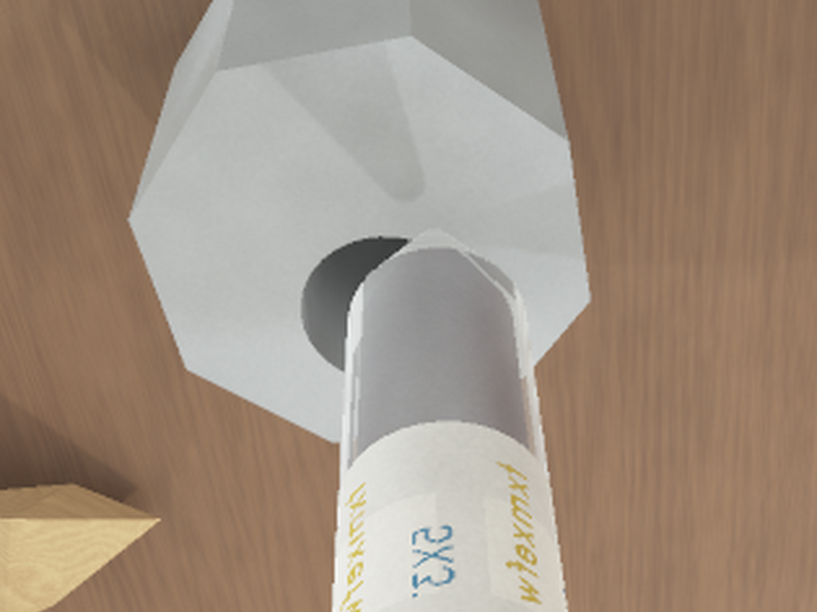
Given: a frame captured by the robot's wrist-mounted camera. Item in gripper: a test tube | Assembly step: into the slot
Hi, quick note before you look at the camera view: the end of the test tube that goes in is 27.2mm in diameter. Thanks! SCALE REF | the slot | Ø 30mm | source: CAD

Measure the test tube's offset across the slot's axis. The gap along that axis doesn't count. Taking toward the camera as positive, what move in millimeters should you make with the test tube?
-16 mm

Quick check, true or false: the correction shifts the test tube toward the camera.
False

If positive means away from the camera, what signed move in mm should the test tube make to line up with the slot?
+16 mm

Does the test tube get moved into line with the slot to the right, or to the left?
left

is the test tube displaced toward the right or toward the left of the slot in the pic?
toward the right
